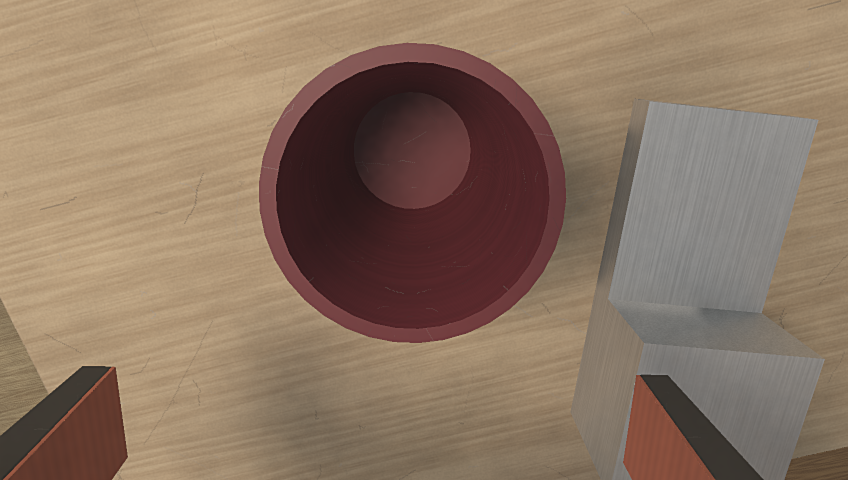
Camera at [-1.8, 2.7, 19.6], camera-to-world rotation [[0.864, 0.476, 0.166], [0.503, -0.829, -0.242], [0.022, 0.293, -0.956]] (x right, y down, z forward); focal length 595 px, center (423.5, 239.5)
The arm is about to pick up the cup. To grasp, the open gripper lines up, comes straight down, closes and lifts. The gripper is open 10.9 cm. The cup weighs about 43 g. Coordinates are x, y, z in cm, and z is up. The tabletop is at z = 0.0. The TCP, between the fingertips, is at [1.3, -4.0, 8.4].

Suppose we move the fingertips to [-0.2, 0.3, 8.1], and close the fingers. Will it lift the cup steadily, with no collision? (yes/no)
no

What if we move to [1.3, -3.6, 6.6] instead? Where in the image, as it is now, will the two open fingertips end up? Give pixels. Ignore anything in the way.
[164, 355] and [613, 362]
